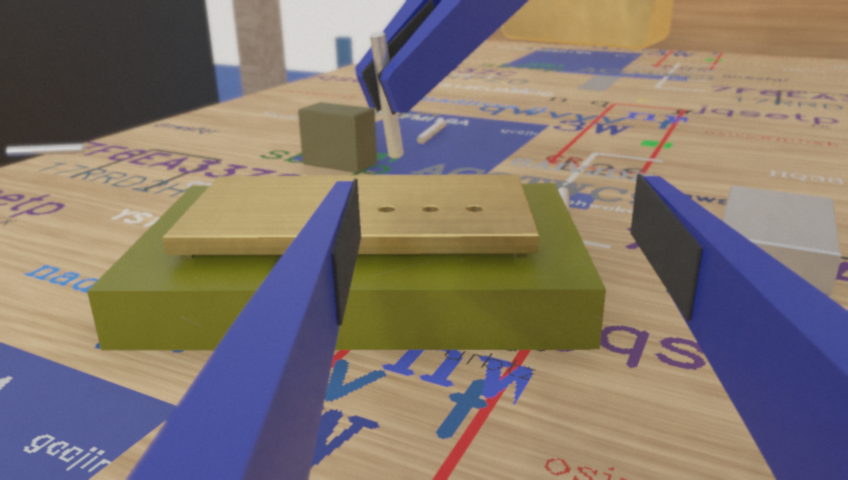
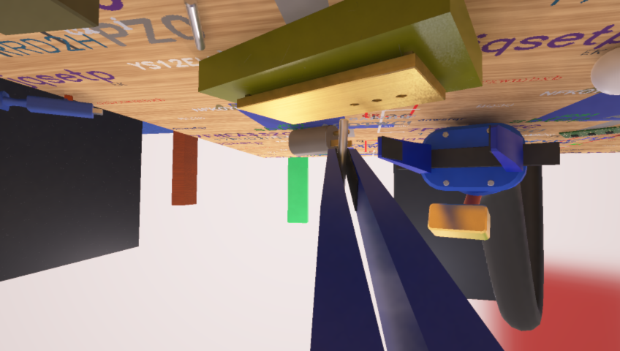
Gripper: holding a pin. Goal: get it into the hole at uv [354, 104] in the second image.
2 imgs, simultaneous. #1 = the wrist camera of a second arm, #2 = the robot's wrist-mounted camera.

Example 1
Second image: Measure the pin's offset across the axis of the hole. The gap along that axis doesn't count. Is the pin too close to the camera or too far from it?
Too close
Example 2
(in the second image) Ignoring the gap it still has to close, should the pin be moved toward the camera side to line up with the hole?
No
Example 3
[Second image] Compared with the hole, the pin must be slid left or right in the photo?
Right
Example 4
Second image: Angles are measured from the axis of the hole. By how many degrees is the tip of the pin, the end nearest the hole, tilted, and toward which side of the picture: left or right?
3° to the right
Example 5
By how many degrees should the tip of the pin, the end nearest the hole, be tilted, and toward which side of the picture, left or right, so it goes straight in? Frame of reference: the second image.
3° to the left
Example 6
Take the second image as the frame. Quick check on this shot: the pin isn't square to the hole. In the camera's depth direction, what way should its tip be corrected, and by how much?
Away from the camera, 8°
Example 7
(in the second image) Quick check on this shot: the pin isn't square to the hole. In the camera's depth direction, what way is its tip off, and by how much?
Toward the camera, 8°
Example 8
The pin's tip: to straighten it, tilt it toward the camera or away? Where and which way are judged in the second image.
Away, by 8°.
